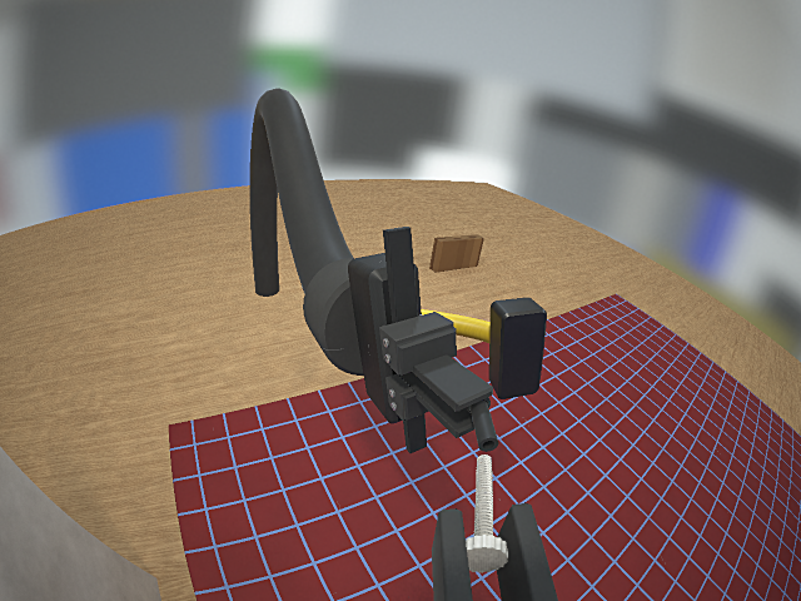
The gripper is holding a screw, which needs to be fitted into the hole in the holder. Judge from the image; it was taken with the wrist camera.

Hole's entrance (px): (488, 444)
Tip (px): (484, 460)
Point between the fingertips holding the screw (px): (478, 527)
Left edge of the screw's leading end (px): (476, 461)
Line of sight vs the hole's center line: 49 degrees
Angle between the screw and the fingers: 14 degrees
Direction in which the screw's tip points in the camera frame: [0.20, -0.23, 0.95]
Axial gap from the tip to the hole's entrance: 0.023 m
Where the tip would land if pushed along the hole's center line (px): (471, 404)
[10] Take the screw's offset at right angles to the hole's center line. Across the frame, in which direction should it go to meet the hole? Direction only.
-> right
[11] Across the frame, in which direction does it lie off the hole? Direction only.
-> left
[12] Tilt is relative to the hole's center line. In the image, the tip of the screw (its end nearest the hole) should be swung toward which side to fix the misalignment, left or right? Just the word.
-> left
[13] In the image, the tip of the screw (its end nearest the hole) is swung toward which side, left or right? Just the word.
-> right
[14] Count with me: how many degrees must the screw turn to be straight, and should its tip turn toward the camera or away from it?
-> 12 degrees, toward the camera.
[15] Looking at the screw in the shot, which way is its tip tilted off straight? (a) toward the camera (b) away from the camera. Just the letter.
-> b
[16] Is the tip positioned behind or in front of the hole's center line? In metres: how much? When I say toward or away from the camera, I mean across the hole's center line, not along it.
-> 0.021 m in front
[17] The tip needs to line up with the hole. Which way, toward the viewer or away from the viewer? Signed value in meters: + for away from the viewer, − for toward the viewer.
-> 0.021
